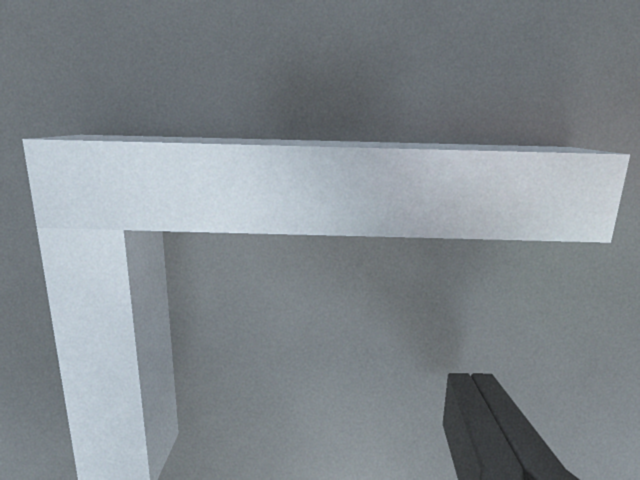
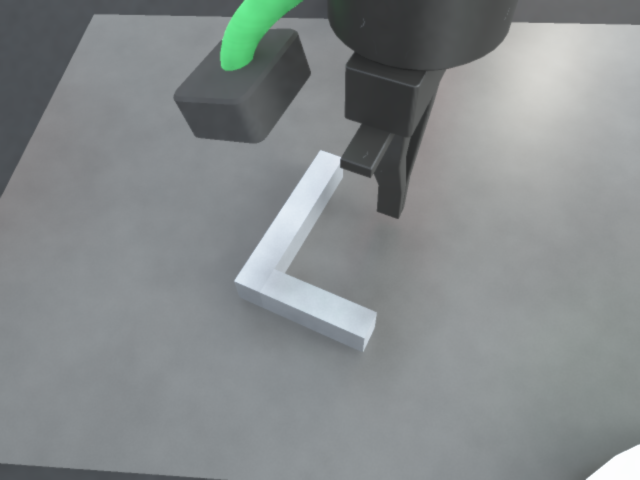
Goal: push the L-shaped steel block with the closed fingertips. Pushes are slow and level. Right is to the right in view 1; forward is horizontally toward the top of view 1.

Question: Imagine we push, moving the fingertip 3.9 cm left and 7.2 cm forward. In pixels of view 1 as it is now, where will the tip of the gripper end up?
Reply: [286, 56]

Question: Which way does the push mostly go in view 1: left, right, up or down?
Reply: up

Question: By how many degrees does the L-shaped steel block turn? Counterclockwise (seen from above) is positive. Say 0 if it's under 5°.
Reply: 39
